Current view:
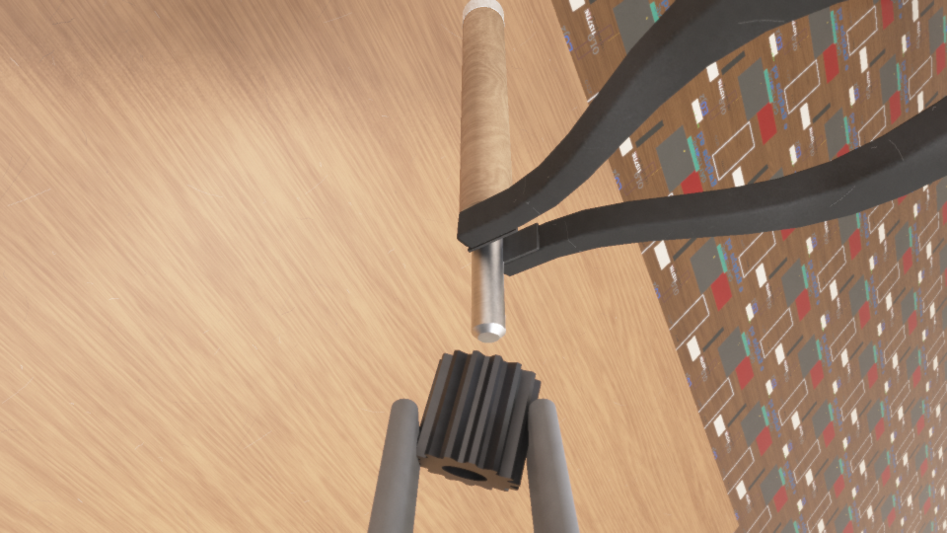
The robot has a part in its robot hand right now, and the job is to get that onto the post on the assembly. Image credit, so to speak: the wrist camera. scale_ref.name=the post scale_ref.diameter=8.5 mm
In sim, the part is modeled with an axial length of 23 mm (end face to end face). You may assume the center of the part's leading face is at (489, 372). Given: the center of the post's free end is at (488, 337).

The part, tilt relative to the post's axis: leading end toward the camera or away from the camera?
toward
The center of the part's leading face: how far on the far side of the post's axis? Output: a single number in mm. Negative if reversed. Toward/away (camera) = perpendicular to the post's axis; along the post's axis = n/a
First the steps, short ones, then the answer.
Leading end at (489, 372), post at (488, 337)
Gap along the axis ≈ 10.6 mm
Pushed straight on, it lands at (489, 333)
Its miss has a component of 4.7 px toward the camera
Scale that way ≈ 2.08 px/mm
Offset = 4.7 / 2.08 = 2.3 mm
So: -2.3
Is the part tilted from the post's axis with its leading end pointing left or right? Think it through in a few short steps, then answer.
Leading end at (489, 372)
20 mm back along its center line: (468, 459)
If it were straight, that would be at (491, 459)
The difference has a component of 23.5 px left
At about 4.71 px/mm, that's 23.5 / 4.71 = 5.0 mm
Its rear end leans asin(5.0 / 20) = 14° that way, so its leading end points right
So: right
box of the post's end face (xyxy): [477, 332, 499, 343]
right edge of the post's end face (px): (499, 337)
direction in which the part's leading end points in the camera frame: [0.25, -0.84, 0.49]
